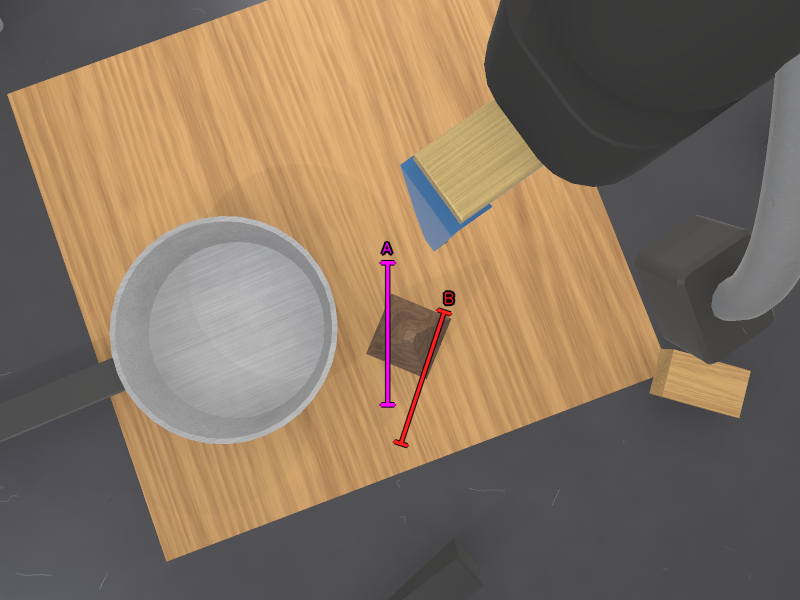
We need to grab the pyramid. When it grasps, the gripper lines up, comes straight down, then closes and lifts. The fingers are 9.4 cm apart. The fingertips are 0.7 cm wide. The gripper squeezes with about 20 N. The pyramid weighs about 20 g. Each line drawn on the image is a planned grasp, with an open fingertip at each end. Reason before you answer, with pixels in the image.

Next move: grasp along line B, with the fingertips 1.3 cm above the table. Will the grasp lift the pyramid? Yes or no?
Open fingertips: (400, 443) and (444, 311)
Way in: clear.
The fingers overlap it by 0.7 cm from their tips.
They meet a corner or a slope.
That's too steep for friction to hold.
Answer: No
